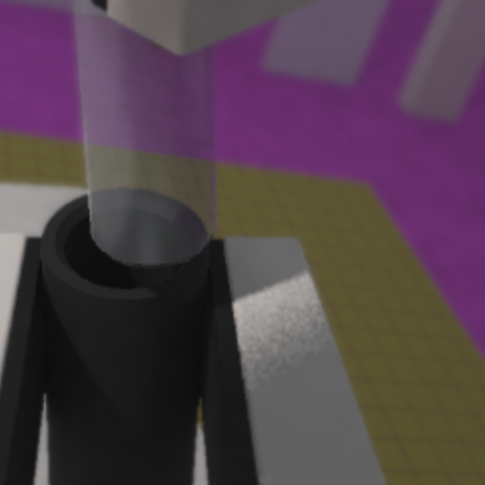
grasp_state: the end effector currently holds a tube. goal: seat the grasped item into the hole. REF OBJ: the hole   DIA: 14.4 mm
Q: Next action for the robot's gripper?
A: Swing the tube's rear end 3.9° right and 4.2° closer to the camera, pivoting on its tip. Move the tube 3 mm left and 4 mm farther from the camera. Then guide it straight in.

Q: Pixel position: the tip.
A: [153, 232]

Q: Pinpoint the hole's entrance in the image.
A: [125, 239]

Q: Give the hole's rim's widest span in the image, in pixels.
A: 122 px

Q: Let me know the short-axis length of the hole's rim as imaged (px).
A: 81 px

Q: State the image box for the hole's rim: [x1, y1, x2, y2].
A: [64, 201, 186, 281]

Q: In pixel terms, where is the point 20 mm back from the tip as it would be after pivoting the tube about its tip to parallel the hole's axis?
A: [159, 75]

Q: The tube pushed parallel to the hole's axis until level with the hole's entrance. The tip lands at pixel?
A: [152, 265]
